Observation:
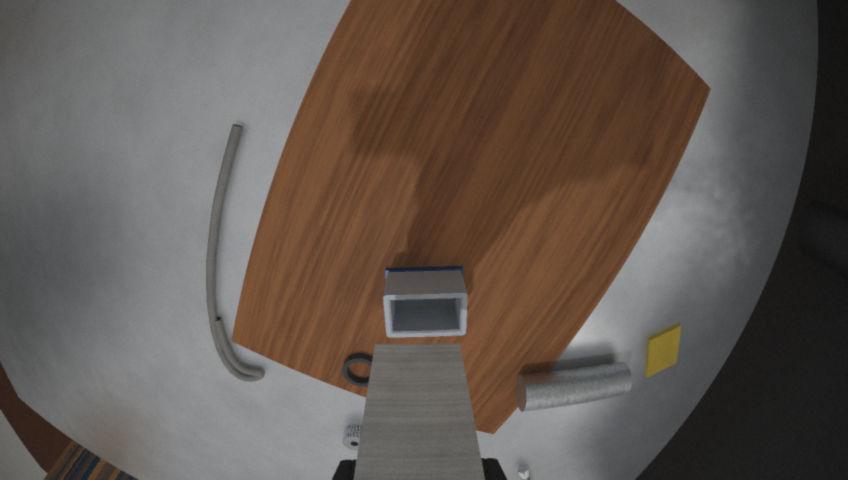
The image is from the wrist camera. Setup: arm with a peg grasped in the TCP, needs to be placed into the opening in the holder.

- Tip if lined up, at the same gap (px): x=428, y=360
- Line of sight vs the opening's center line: 32°
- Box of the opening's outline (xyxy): [390, 298, 460, 332]
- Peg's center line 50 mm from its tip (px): x=418, y=441
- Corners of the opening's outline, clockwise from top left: x=390, y=300, x=460, y=298, x=459, y=330, x=392, y=332
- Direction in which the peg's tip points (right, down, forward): [-0.02, -0.35, 0.94]
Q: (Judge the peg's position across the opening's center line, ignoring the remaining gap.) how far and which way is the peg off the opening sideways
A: 5.0 mm left
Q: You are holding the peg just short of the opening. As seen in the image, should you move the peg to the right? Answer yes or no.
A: Yes
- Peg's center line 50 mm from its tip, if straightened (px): x=418, y=442
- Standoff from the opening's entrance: 40.4 mm
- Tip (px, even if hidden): x=417, y=359
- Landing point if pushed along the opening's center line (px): x=417, y=315
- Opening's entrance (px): x=425, y=316
